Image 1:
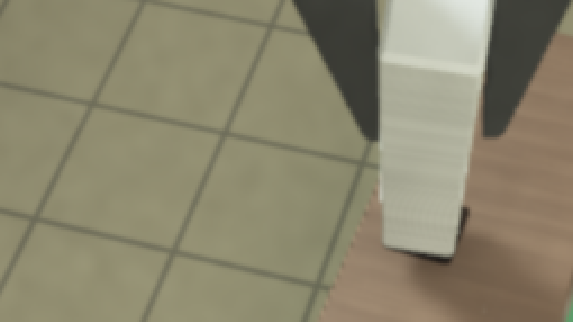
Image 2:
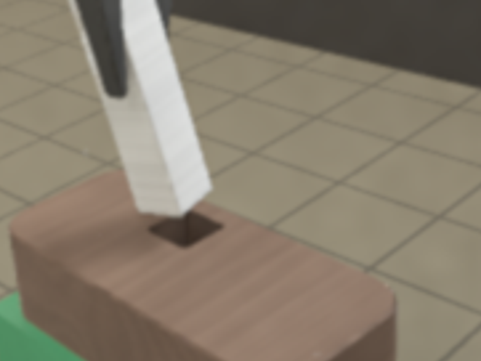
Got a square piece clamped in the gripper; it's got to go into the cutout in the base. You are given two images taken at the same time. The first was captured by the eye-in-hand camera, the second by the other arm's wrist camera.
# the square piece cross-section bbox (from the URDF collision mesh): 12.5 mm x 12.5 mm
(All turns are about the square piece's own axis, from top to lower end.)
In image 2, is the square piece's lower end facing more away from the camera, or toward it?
Away

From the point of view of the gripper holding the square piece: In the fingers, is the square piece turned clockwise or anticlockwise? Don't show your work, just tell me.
Clockwise
